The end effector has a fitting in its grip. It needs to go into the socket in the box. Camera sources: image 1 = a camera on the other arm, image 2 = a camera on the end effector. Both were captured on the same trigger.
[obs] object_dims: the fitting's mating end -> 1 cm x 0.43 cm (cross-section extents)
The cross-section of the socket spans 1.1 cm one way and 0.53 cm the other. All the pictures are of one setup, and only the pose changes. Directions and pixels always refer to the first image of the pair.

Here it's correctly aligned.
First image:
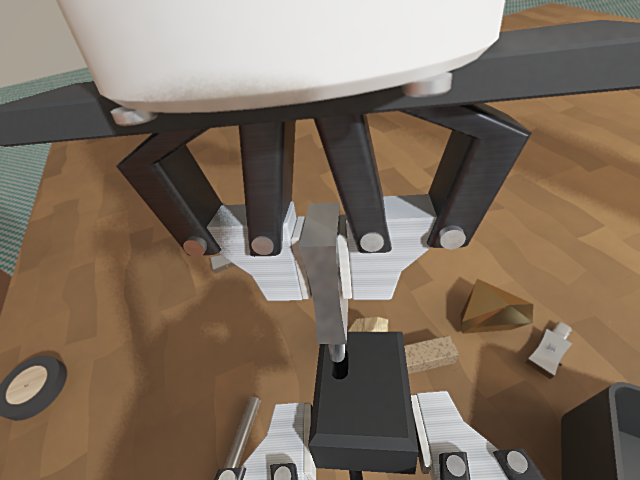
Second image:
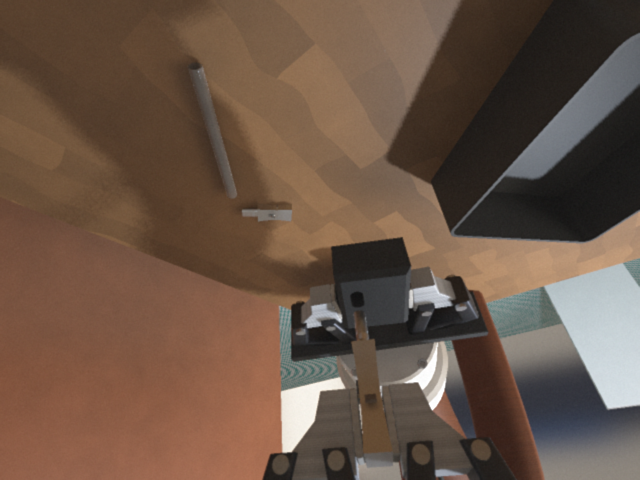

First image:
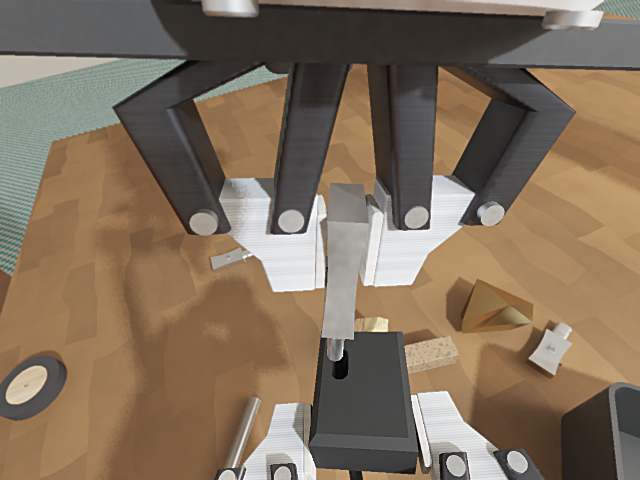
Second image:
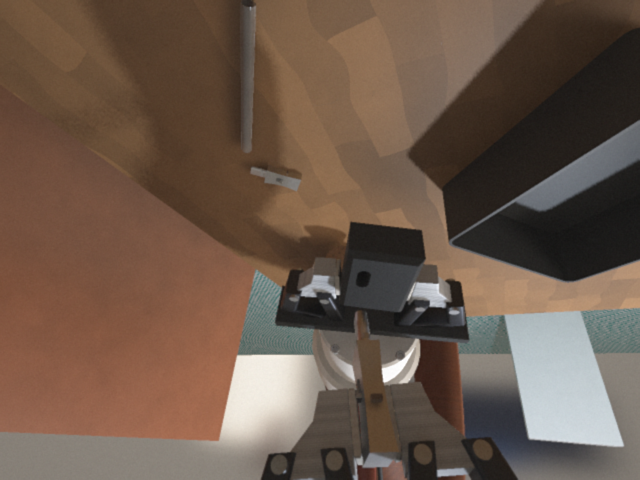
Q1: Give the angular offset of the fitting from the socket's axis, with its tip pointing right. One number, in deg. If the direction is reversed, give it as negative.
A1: -8.5
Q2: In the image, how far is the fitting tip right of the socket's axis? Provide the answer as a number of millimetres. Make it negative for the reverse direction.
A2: -1
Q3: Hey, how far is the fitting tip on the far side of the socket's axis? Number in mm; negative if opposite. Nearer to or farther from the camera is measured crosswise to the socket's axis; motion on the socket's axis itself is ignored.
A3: -4
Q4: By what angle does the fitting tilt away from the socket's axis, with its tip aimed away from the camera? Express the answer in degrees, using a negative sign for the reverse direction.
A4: -1.7
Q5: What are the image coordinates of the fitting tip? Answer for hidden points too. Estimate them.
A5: (334, 346)
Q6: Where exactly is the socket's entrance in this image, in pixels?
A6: (340, 363)
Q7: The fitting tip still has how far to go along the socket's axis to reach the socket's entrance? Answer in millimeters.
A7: 14 mm

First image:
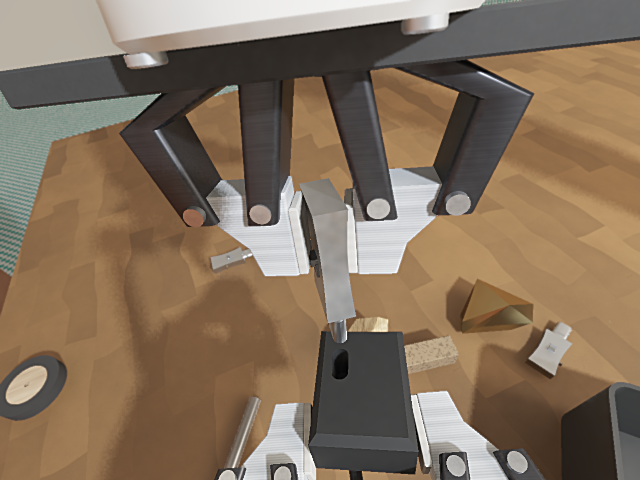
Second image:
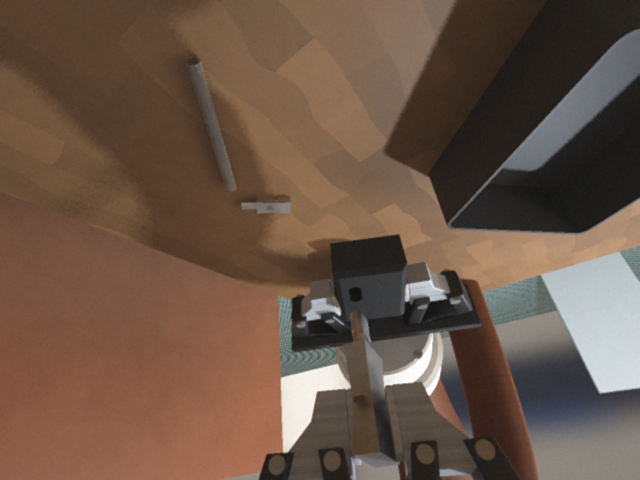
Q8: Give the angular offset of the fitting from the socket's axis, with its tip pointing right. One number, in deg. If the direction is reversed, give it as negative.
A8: -0.3
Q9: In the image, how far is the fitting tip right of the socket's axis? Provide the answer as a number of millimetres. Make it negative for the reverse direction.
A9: 1
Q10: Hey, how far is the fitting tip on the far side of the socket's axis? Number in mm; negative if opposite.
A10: 3
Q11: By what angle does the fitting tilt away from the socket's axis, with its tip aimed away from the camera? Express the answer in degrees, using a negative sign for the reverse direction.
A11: -2.0
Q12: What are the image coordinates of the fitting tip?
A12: (337, 330)
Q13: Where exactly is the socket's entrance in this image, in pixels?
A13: (340, 363)
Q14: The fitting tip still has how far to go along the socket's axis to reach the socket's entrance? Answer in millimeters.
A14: 12 mm
